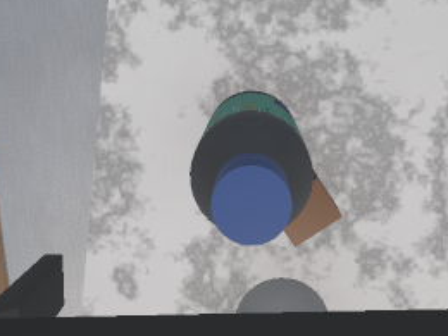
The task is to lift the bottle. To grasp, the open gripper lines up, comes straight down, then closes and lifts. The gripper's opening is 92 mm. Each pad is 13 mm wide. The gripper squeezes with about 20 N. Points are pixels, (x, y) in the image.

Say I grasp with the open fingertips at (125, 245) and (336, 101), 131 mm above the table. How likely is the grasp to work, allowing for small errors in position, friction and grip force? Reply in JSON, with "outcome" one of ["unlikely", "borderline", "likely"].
{"outcome": "borderline"}
